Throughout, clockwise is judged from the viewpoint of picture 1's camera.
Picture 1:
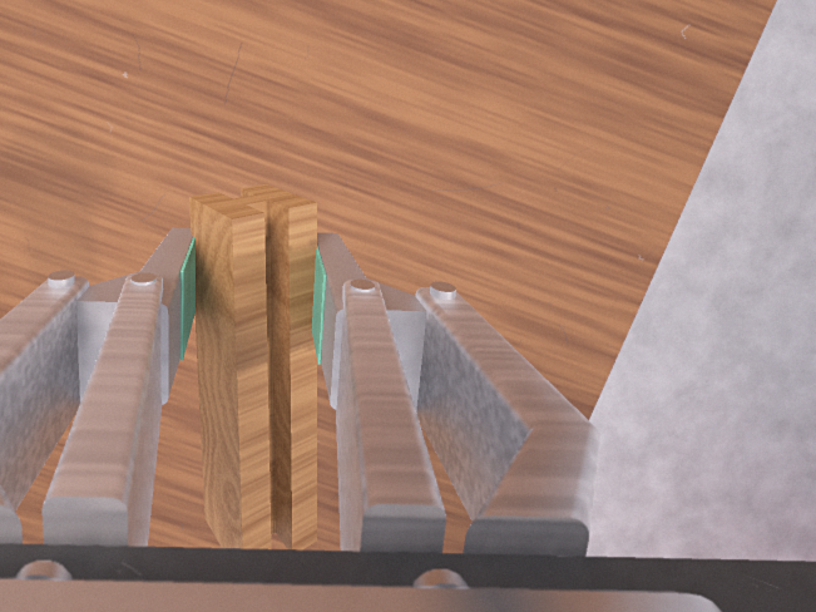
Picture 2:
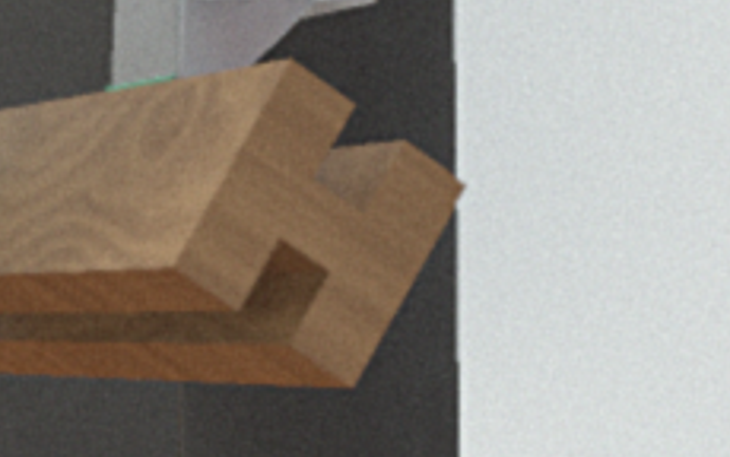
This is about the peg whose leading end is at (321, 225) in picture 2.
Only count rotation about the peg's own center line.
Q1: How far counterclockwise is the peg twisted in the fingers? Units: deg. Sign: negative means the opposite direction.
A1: 31.1
